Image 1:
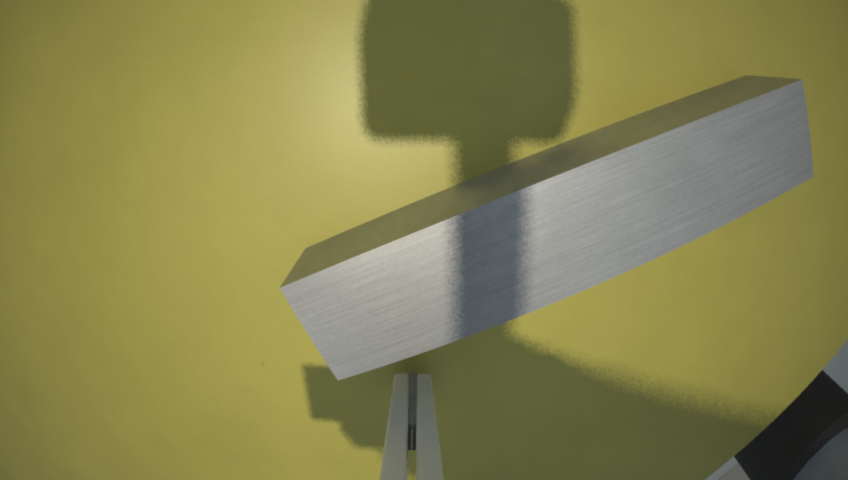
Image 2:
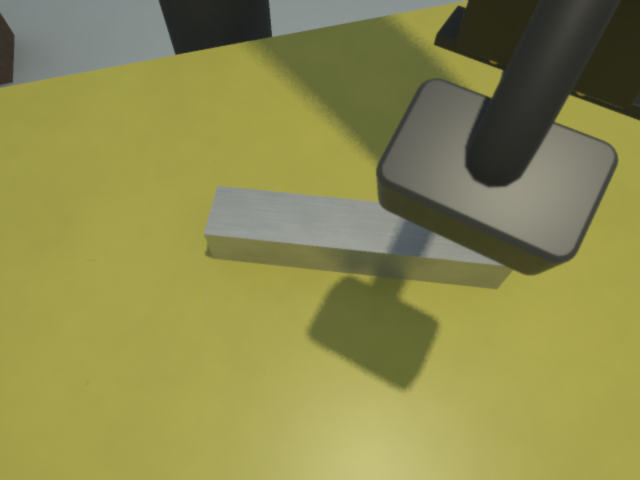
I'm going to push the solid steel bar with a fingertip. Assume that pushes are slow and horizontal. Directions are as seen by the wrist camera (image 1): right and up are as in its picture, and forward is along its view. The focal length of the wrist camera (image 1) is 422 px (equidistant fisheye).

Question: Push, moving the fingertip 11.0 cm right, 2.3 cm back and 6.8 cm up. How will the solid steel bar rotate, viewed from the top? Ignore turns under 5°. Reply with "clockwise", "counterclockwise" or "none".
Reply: none

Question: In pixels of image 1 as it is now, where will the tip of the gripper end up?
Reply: (747, 177)

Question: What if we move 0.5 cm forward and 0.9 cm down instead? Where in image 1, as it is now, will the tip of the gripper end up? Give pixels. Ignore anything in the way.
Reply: (413, 405)

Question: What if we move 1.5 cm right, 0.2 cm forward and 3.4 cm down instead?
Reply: (457, 468)
